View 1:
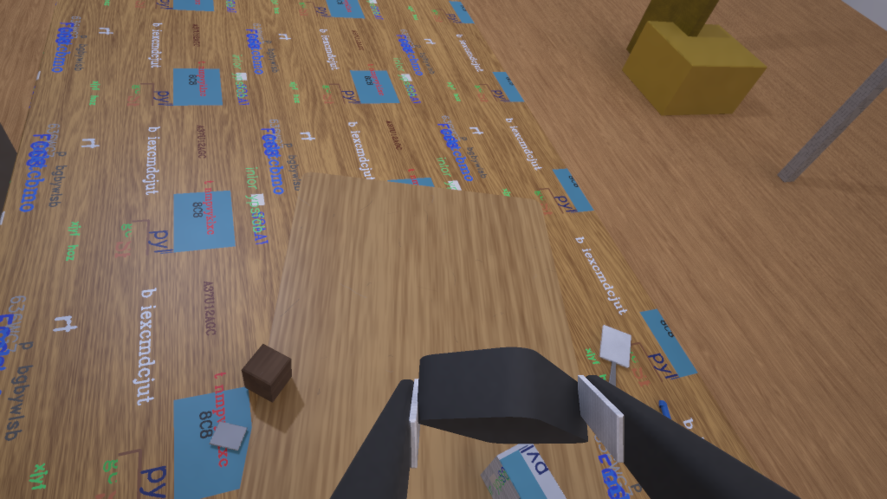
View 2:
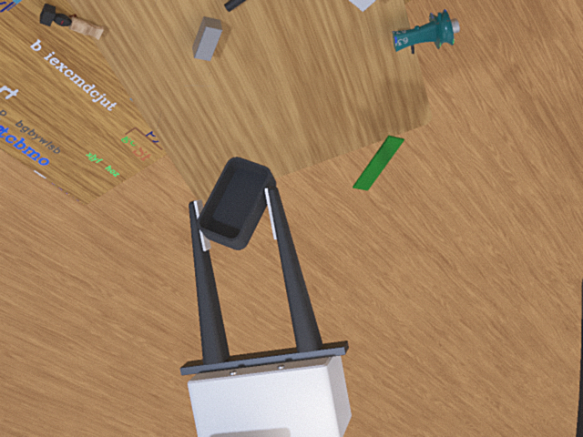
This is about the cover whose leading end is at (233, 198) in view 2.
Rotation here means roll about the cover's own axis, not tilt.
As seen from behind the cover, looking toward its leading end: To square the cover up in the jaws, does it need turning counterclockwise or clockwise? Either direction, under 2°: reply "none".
clockwise
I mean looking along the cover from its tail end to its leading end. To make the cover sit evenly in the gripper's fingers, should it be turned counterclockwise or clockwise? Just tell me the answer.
clockwise
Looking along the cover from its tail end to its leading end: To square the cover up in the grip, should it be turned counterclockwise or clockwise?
clockwise
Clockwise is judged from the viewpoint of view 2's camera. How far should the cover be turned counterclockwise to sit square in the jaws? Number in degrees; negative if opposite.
29
